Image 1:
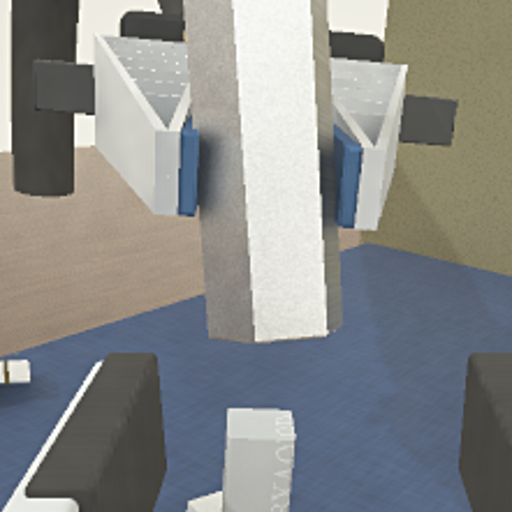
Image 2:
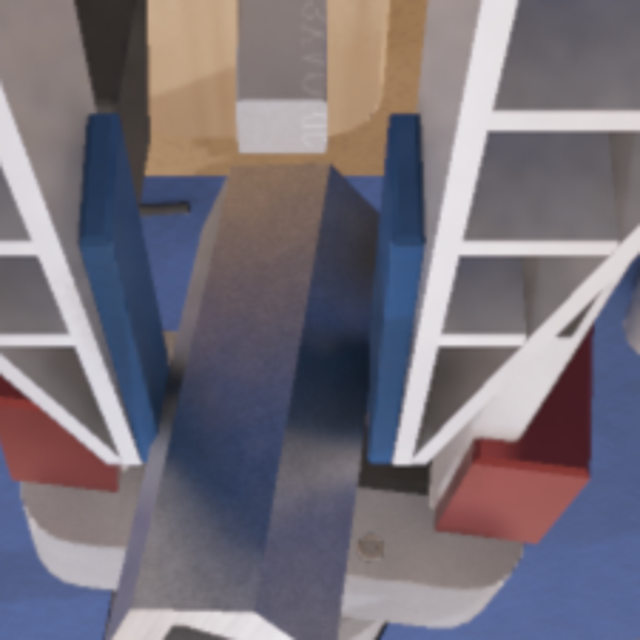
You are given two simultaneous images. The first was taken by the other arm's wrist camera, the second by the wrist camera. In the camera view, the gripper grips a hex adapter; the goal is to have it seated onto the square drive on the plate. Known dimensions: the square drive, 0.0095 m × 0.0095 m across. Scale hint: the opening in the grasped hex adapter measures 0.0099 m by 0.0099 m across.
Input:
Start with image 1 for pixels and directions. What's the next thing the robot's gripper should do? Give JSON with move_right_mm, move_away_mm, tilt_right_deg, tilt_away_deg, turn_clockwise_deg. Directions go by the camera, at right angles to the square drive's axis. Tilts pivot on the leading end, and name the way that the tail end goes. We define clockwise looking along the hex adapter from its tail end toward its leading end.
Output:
{"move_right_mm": -1.3, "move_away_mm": -2.2, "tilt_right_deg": 8, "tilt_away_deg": -13, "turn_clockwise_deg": -20}
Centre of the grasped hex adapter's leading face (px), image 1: (277, 333)
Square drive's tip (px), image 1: (260, 423)
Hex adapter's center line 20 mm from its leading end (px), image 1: (268, 188)
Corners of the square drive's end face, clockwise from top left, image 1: (227, 407), (291, 410), (295, 440), (227, 437)
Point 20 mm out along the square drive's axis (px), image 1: (271, 291)
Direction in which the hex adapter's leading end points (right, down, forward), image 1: [0.05, 0.99, 0.15]
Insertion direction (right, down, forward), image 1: [-0.09, 0.92, 0.37]
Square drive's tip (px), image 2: (281, 127)
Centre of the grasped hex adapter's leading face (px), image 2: (295, 224)
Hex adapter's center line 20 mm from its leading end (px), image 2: (267, 376)
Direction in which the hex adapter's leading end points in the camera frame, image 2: [0.12, -0.79, 0.60]
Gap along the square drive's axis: 13.2 mm
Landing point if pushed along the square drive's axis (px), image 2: (295, 115)
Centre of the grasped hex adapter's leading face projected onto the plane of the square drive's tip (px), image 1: (270, 417)
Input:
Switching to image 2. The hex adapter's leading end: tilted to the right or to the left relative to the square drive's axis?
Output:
Right
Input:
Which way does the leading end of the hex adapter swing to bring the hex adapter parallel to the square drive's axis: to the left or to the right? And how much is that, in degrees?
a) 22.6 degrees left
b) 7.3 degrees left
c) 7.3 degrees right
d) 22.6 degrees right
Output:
b
